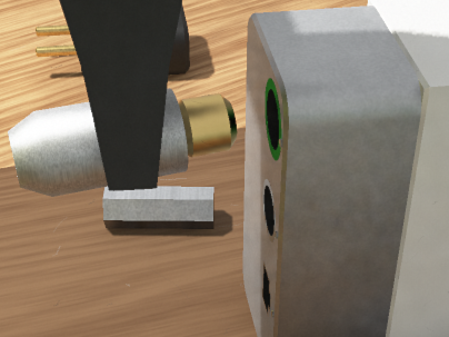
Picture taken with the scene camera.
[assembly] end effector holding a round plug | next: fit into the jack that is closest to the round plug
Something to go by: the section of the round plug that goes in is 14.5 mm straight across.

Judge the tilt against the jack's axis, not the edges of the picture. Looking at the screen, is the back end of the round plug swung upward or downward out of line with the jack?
downward
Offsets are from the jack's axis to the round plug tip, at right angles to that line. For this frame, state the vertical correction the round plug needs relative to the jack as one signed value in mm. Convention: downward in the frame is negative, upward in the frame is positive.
-0.6 mm
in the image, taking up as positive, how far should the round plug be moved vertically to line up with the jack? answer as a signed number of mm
-0.6 mm
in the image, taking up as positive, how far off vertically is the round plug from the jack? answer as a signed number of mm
+0.6 mm
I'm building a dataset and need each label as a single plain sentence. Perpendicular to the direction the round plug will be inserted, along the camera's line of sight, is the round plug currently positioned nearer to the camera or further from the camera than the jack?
It is positioned further from the camera.
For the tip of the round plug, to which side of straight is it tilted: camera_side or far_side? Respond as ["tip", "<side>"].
["tip", "far_side"]
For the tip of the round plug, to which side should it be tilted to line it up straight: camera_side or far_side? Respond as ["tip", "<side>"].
["tip", "camera_side"]
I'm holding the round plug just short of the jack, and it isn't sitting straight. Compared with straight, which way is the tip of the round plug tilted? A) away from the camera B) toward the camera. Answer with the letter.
A
